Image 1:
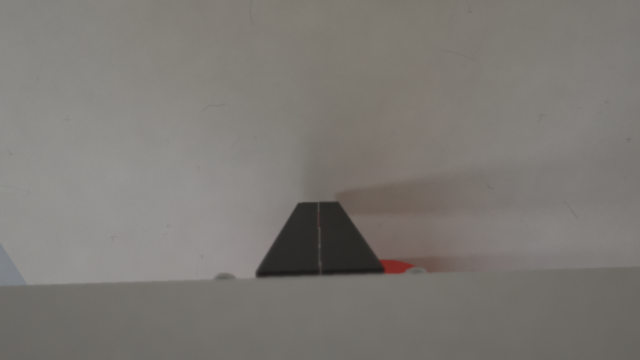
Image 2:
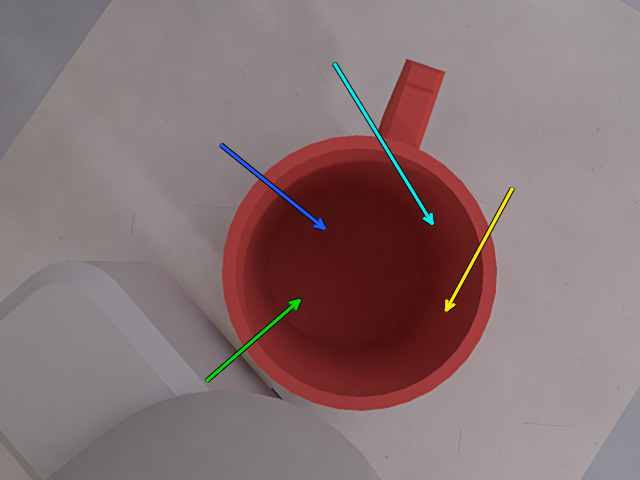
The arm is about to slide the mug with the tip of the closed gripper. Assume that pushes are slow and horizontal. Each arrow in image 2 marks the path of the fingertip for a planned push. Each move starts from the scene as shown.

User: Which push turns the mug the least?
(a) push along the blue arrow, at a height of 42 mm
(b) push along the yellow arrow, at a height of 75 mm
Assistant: (a)

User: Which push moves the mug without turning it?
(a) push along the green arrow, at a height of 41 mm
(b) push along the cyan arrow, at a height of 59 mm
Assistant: (a)
